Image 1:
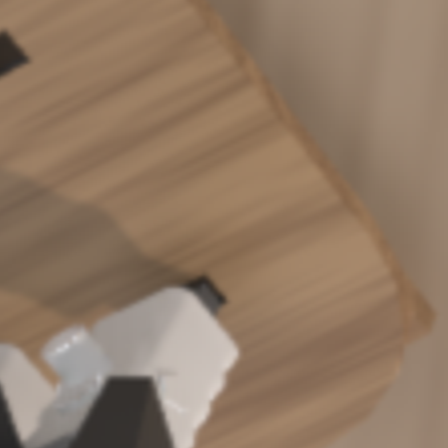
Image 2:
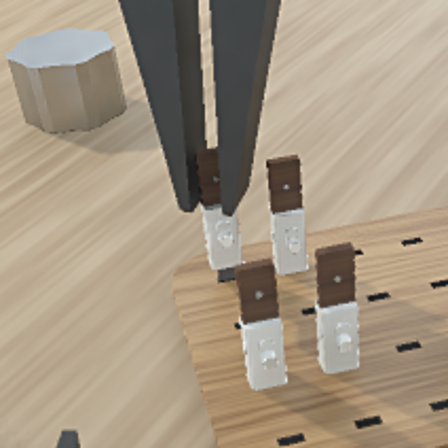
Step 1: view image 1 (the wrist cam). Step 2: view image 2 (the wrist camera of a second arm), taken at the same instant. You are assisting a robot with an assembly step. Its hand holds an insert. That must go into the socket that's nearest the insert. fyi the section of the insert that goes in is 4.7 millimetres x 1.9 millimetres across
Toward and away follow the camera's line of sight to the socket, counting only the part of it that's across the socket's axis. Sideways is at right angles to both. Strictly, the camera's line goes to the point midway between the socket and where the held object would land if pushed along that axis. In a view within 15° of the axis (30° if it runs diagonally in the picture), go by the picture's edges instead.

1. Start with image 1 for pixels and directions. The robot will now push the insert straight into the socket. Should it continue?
Yes. It's lined up and straight, so guide it straight in.
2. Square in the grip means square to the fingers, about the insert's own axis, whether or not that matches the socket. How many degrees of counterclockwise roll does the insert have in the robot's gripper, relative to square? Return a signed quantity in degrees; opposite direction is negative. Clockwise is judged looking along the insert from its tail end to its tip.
26
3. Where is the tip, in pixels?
(185, 306)
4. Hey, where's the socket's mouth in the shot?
(184, 303)
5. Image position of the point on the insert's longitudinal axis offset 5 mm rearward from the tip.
(163, 345)
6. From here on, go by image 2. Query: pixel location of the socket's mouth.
(228, 278)
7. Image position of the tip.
(228, 277)
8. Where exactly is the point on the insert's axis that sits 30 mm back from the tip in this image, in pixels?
(212, 160)
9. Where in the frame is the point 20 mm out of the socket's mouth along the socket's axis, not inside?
(218, 203)
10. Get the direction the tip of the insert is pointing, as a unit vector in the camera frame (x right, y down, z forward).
[0.06, 0.72, 0.69]
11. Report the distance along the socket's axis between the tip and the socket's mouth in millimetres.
0.2 mm
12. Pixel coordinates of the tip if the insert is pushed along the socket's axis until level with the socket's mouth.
(228, 277)
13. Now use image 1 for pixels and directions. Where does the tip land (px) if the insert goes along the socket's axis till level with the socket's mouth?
(185, 305)
